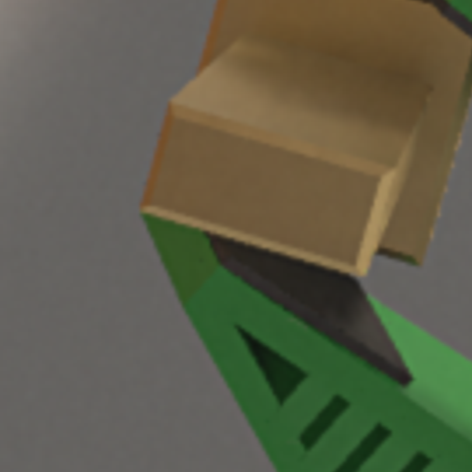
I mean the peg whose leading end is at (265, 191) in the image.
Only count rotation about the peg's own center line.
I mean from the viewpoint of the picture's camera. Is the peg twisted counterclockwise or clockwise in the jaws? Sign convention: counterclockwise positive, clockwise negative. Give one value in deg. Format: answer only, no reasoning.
24.9
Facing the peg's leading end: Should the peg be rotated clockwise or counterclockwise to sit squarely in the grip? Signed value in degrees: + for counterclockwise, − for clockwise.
-24.9
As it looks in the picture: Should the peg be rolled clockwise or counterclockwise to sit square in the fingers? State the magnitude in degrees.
clockwise, 24.9°
